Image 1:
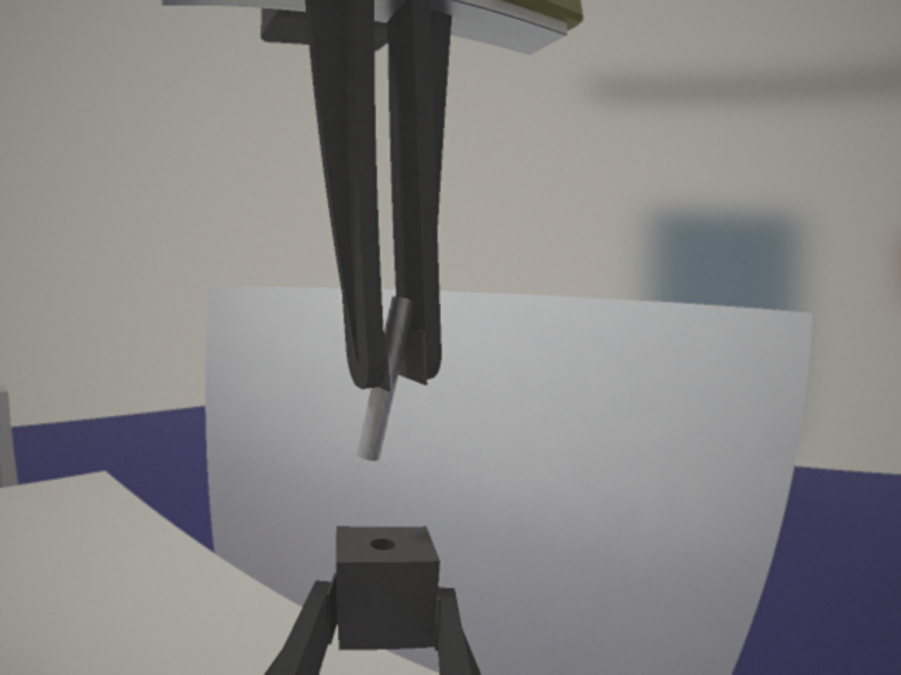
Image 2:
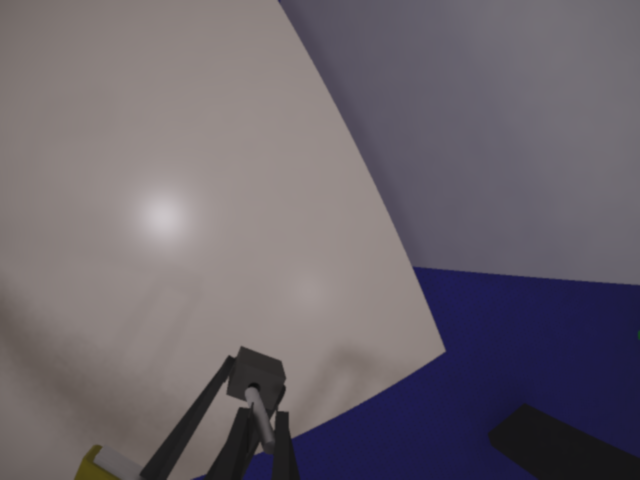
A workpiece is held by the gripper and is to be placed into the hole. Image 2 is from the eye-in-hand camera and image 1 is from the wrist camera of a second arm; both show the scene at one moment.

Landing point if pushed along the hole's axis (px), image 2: (251, 375)
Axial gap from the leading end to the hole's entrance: 25.5 mm
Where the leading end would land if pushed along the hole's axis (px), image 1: (366, 533)
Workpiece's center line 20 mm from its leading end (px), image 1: (382, 391)
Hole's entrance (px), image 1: (382, 544)
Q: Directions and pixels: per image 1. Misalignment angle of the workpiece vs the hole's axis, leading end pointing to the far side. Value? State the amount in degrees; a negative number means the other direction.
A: 0
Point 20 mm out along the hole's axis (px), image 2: (254, 402)
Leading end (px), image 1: (368, 456)
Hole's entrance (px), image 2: (254, 388)
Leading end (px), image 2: (251, 393)
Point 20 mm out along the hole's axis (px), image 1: (384, 482)
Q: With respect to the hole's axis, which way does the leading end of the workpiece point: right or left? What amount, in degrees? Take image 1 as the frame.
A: Left, 10°
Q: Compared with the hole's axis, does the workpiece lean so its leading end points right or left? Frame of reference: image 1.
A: Left
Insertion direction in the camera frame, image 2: [-0.18, 0.02, 0.98]
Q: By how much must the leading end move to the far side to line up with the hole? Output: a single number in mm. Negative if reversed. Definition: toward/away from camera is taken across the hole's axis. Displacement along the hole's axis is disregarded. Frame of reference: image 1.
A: -6.6
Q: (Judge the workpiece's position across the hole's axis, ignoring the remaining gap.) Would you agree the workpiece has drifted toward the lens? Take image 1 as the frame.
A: No
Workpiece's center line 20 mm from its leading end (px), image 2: (258, 413)
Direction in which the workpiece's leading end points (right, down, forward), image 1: [-0.23, 0.97, 0.04]
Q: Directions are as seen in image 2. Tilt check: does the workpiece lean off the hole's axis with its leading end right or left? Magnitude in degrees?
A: Left, 9°
